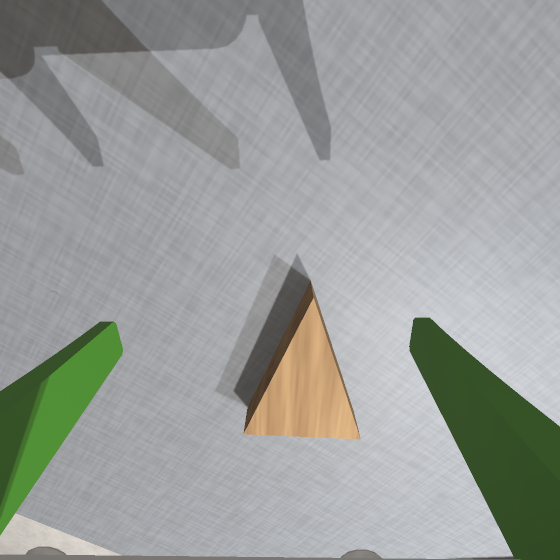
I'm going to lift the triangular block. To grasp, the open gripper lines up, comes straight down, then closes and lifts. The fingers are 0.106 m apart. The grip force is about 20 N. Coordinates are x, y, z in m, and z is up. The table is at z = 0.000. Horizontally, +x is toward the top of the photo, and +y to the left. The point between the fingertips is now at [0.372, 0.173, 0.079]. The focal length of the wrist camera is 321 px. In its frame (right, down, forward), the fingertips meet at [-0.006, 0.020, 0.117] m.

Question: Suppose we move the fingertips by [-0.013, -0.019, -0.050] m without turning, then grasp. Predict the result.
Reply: The fingers miss it, and close on air.

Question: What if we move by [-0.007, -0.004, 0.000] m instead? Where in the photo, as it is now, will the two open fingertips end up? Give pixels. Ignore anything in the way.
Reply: [133, 353] and [417, 350]

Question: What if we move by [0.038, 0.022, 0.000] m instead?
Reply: [28, 236] and [358, 229]

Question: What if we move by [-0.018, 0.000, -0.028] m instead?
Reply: [155, 337] and [383, 334]
